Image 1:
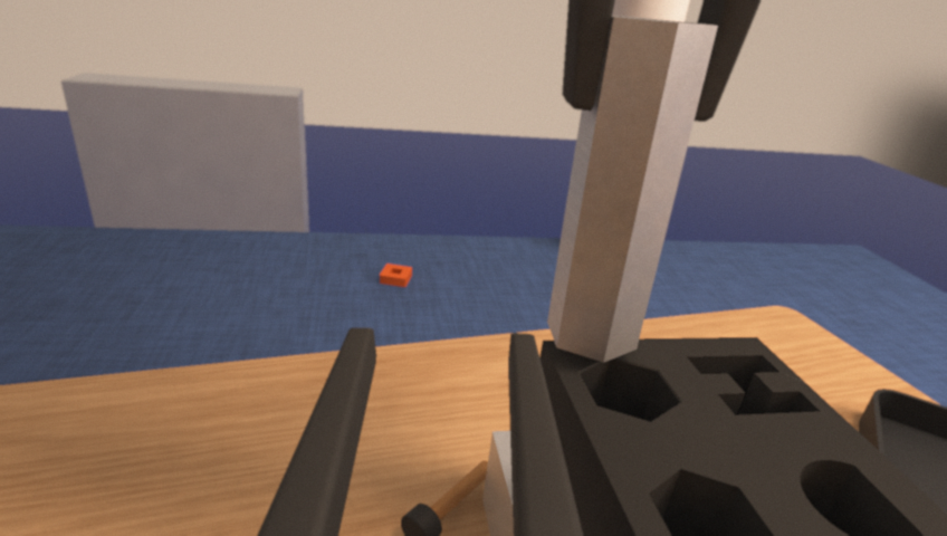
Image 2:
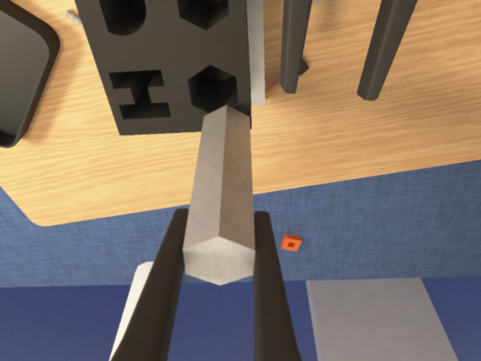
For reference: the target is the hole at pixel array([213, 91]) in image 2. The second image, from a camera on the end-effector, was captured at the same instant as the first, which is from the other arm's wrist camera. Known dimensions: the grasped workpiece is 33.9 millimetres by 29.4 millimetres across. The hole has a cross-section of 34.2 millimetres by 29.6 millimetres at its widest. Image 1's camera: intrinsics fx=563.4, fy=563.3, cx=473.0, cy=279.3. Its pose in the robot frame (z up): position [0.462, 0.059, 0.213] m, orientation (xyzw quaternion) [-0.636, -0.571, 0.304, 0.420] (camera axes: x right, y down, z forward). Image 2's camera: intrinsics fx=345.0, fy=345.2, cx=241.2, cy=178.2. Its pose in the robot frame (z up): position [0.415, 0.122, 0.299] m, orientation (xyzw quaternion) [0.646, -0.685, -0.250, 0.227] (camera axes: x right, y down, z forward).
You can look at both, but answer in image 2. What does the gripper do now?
Twist the grasped workpiece 5° anticlockwise, as seen from its tail end. Shift the grasped workpiece 1.12 cm to the left and 2.14 cm nearer to the camera. Then guide it straight in.
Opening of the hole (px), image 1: (628, 386)
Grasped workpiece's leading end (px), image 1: (590, 335)
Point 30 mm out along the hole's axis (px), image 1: (649, 311)
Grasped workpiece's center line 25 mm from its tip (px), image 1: (603, 275)
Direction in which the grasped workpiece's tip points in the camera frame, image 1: [-0.08, 0.89, 0.45]
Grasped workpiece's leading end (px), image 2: (226, 128)
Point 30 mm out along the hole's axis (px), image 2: (209, 115)
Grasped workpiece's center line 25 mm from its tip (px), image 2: (225, 150)
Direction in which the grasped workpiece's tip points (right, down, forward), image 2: [0.00, -0.65, 0.76]
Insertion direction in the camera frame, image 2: [0.01, -0.64, 0.77]
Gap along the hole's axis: 0.55 cm
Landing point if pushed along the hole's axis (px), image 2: (227, 123)
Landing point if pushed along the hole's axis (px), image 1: (587, 347)
